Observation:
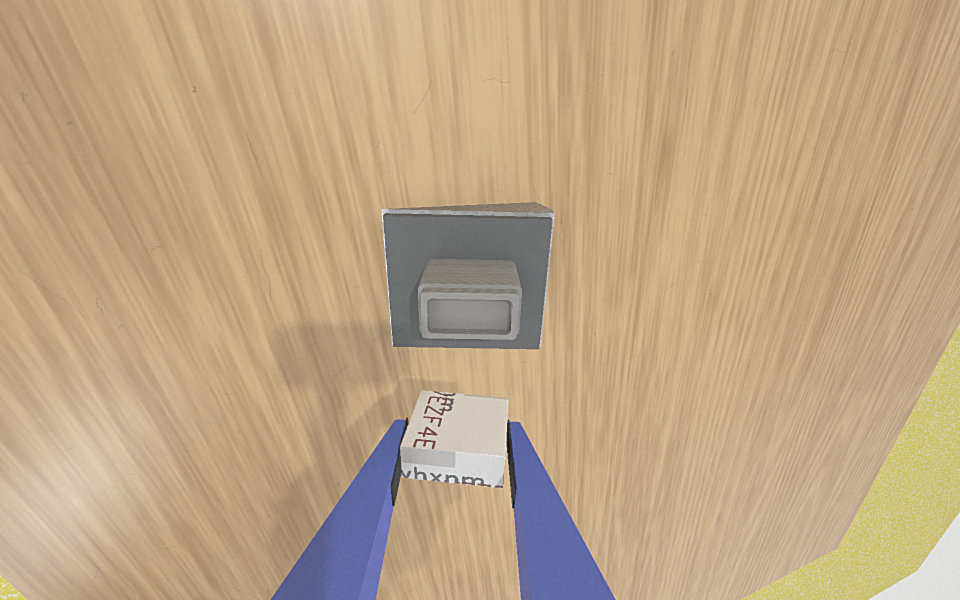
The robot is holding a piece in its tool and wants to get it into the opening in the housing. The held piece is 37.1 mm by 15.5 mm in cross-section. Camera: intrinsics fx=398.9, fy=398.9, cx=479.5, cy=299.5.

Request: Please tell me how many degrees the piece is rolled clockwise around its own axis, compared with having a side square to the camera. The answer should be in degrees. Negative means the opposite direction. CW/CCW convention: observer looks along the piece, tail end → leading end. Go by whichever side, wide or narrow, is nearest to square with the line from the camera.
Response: -8.3

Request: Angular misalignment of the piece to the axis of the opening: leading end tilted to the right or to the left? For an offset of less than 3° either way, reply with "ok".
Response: Right

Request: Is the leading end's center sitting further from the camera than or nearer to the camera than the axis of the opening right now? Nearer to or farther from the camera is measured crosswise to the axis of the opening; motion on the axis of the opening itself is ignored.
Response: Further

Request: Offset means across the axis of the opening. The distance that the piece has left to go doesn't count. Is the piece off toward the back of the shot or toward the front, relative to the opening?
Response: Toward the back

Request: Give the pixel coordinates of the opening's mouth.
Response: (469, 317)

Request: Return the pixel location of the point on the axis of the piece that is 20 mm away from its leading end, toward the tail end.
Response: (456, 443)

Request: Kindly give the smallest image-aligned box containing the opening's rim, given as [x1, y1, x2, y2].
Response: [426, 298, 512, 334]

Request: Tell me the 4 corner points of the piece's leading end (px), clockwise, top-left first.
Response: (420, 389), (508, 397), (506, 426), (421, 418)

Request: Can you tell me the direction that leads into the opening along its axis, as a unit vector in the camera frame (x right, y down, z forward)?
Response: [-0.01, -0.42, 0.91]

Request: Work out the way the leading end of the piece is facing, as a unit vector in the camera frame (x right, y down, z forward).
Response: [0.10, -0.42, 0.90]

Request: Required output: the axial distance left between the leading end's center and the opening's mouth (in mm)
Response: 35

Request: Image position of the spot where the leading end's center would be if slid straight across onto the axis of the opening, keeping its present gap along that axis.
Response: (468, 357)

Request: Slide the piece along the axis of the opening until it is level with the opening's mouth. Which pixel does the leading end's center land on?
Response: (466, 362)

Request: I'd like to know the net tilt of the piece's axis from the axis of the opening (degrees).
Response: 6.1
